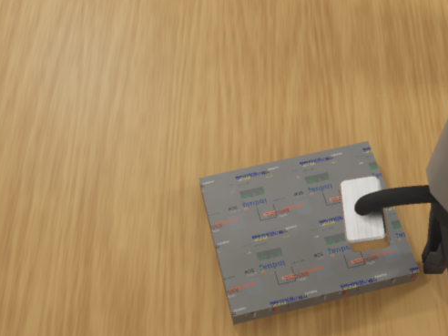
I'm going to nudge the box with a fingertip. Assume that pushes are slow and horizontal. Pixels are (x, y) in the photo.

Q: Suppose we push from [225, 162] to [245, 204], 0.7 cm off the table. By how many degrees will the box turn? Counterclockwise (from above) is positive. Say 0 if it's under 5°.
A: 12
